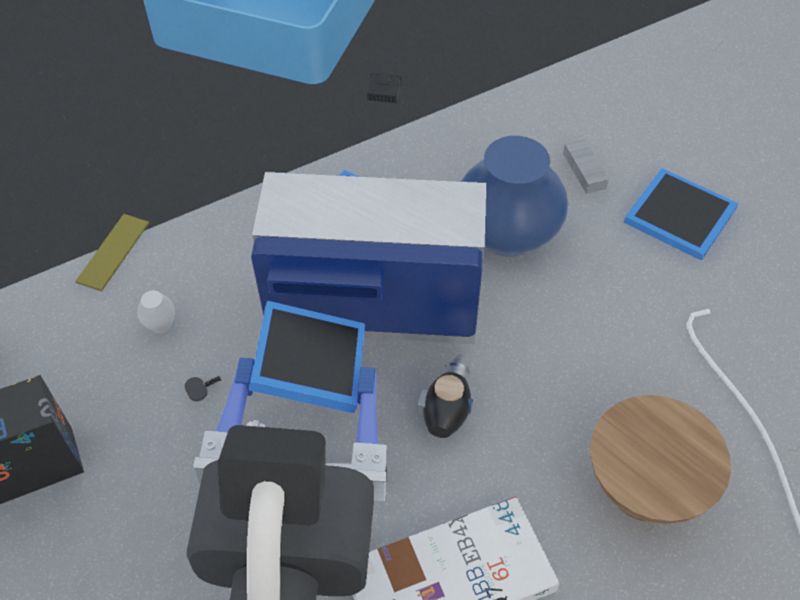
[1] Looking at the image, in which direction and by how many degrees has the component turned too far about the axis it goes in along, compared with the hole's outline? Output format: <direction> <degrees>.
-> clockwise 16
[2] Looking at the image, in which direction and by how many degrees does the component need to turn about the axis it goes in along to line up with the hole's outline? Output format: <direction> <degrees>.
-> counterclockwise 16
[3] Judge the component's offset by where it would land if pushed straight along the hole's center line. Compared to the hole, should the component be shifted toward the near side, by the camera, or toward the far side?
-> Toward the near side, 11.9 mm.
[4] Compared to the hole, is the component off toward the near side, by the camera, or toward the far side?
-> Toward the far side, 11.9 mm.
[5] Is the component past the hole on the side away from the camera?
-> Yes
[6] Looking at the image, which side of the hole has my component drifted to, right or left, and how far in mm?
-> Left, 3.2 mm
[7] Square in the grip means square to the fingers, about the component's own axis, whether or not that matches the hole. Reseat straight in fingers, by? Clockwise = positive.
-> -14°
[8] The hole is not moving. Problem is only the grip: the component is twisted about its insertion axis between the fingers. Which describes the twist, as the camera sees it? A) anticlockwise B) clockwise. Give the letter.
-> B
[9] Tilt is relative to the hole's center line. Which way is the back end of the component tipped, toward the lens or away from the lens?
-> Toward the lens
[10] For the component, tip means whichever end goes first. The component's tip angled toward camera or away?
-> away
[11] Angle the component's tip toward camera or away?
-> toward
